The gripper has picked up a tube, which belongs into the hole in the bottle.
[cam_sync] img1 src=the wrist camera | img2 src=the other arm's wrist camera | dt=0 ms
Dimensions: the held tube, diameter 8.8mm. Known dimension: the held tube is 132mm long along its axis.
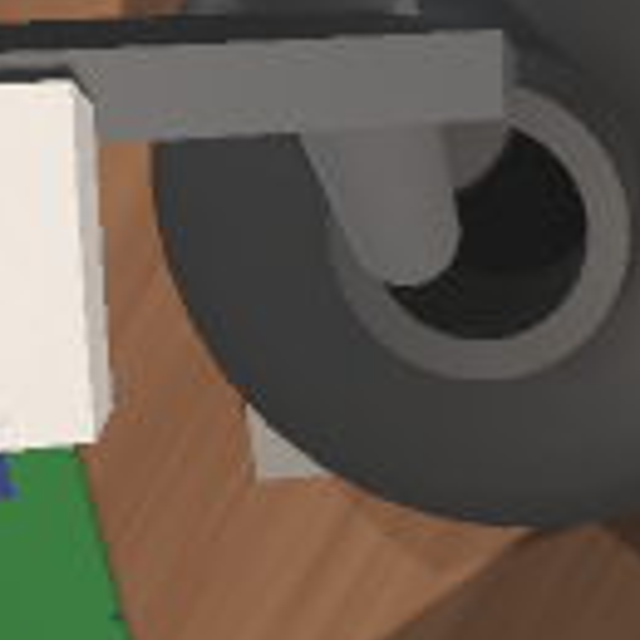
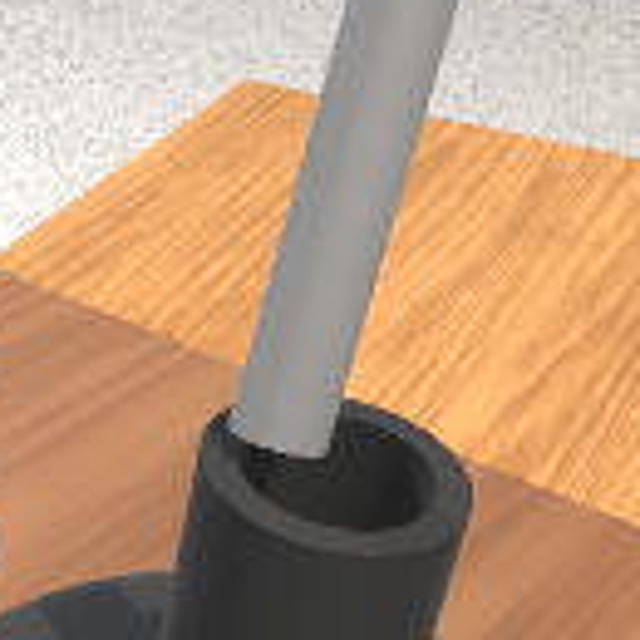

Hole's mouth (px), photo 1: [477, 231]
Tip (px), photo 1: [404, 230]
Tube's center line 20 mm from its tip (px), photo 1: [388, 183]
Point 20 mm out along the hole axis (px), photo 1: [453, 275]
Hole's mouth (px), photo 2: [338, 468]
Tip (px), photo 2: [277, 438]
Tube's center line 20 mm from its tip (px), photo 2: [341, 216]
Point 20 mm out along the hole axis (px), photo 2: [389, 268]
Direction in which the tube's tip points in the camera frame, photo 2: [-0.29, 0.93, 0.21]
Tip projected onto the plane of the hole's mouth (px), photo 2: [273, 453]
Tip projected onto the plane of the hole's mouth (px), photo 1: [407, 227]
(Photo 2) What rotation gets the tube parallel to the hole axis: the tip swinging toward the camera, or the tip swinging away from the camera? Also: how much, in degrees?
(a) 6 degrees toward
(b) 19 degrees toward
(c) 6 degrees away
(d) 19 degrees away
d
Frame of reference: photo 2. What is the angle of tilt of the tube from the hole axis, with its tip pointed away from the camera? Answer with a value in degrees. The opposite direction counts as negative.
-19
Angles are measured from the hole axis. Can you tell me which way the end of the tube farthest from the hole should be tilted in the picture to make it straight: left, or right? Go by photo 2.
Left
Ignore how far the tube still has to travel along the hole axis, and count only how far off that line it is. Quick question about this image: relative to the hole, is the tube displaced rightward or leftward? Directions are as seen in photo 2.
It's displaced leftward.
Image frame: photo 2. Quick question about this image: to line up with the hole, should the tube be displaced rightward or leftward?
It should be displaced rightward.
